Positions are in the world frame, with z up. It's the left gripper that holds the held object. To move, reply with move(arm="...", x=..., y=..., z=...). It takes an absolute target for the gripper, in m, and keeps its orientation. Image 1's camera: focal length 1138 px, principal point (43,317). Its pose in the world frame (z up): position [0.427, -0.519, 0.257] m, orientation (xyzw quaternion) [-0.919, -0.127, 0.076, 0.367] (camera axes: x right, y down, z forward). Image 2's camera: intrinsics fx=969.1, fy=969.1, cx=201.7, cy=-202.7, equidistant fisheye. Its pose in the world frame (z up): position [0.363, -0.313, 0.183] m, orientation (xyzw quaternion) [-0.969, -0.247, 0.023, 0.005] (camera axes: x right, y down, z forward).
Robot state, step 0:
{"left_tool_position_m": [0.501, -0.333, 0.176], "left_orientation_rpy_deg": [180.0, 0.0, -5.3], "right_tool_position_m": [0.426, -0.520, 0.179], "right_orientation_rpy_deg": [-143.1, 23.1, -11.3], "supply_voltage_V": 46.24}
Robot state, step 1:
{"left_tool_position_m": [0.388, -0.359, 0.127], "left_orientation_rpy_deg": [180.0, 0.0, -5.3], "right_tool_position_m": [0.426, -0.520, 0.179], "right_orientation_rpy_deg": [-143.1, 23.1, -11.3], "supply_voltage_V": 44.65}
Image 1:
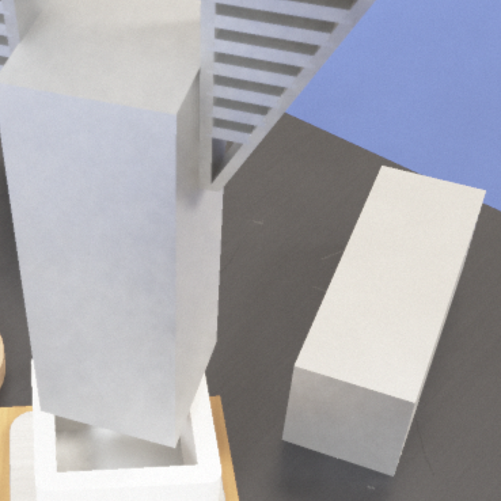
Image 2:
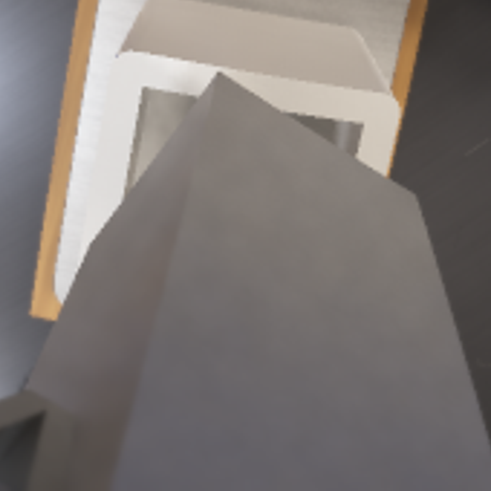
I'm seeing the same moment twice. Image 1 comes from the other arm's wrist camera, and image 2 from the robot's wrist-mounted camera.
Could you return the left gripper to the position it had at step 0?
move(arm="left", x=0.501, y=-0.333, z=0.176)

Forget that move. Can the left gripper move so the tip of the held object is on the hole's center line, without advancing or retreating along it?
move(arm="left", x=0.387, y=-0.362, z=0.127)

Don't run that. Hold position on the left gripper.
move(arm="left", x=0.388, y=-0.359, z=0.127)
